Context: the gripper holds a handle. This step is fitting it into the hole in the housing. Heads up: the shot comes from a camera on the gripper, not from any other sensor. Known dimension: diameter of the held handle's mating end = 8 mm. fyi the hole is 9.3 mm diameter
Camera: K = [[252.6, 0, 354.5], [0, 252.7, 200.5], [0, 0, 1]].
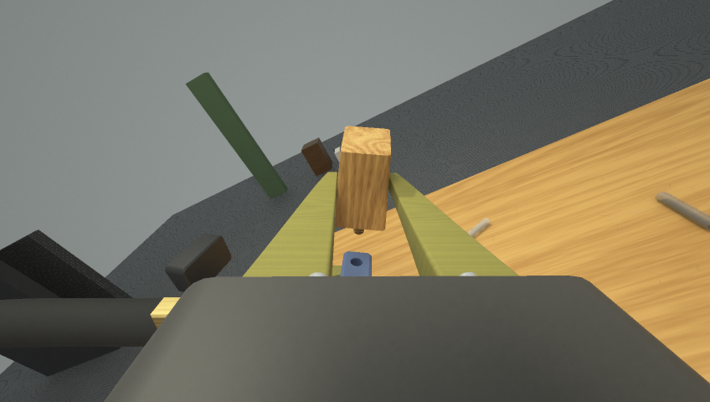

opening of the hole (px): (356, 261)
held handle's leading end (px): (358, 230)
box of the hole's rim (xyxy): [350, 257, 362, 265]
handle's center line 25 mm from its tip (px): (360, 207)
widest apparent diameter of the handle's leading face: 11 px
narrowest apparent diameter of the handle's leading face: 8 px
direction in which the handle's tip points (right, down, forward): [-0.04, 0.69, 0.72]
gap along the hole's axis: 28.7 mm
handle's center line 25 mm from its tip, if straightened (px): (361, 199)
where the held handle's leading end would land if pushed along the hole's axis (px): (356, 261)
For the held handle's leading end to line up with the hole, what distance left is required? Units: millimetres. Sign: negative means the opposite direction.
-0.5
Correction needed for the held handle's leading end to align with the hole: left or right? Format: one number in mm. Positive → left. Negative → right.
-0.5
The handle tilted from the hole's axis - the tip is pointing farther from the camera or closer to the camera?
farther
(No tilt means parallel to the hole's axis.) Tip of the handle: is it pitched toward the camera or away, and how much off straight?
Away, 19°
